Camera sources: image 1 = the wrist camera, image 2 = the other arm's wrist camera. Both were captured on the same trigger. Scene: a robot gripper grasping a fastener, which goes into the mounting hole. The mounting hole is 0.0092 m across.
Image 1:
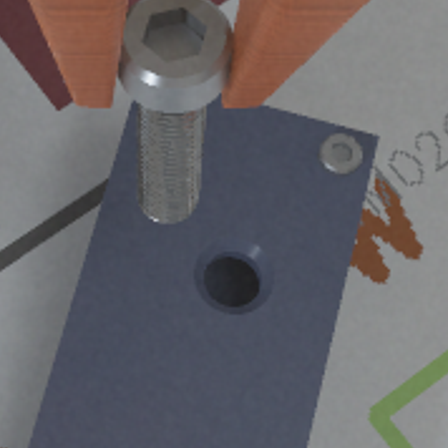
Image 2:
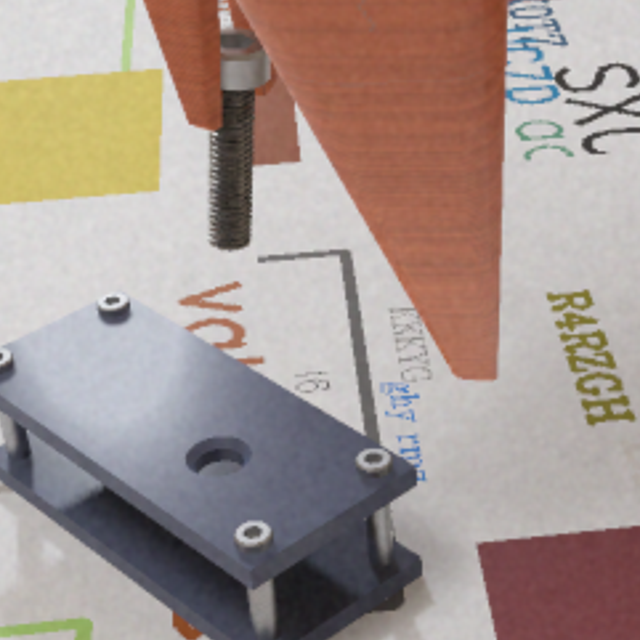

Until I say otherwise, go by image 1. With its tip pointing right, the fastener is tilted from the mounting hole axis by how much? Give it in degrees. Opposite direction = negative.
+6
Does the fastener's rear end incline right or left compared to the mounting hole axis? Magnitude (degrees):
6° left
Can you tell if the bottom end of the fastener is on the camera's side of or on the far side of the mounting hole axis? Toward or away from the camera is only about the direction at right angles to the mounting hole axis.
Camera's side
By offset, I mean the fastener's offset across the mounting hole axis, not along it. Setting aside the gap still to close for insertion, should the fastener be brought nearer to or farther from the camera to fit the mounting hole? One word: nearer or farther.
farther
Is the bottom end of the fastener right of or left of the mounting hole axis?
Left
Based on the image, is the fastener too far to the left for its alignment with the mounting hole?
Yes
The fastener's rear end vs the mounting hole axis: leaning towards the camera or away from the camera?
Away
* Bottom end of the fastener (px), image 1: [167, 198]
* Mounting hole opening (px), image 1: [234, 275]
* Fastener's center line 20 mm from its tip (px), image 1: [171, 120]
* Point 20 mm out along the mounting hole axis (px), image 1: [252, 234]
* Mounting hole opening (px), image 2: [218, 456]
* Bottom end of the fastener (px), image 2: [229, 241]
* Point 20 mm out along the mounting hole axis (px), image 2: [205, 368]
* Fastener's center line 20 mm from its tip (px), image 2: [231, 139]
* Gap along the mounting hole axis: 38.8 mm
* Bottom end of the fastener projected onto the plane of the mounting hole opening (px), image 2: [252, 416]
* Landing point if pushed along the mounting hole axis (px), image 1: [147, 284]
